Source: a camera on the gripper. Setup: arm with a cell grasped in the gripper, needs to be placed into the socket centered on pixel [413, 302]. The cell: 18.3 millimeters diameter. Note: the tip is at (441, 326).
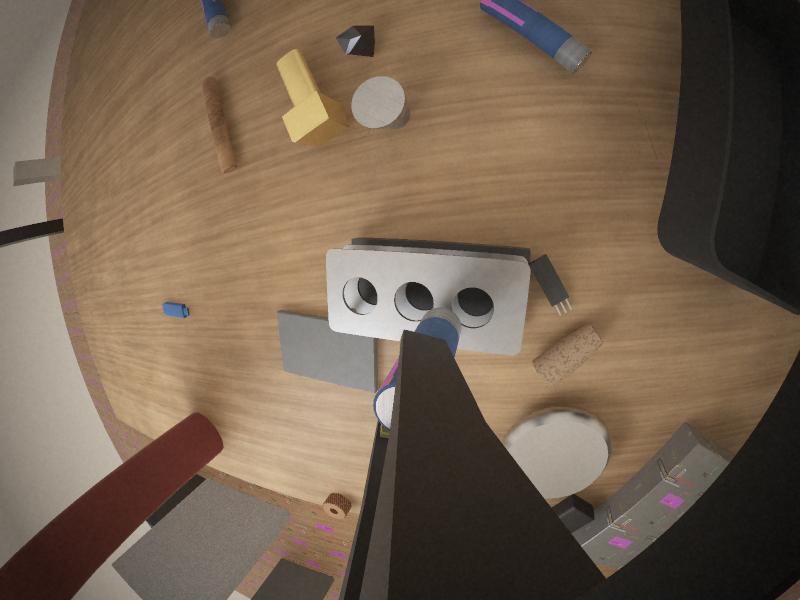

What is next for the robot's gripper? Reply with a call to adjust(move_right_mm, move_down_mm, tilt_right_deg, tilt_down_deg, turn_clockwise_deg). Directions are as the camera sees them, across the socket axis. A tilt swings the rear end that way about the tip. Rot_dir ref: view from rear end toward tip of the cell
adjust(-15.0, -8.1, -3, -1, 0)
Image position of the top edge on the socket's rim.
(413, 281)
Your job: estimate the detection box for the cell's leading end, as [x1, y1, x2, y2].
[421, 307, 461, 345]
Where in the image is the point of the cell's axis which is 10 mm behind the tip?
(437, 335)
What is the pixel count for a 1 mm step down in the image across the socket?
2.0
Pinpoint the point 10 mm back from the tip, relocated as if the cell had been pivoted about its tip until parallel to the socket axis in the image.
(436, 334)
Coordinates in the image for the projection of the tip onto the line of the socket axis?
(408, 306)
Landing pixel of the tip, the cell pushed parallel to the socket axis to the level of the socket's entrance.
(444, 321)
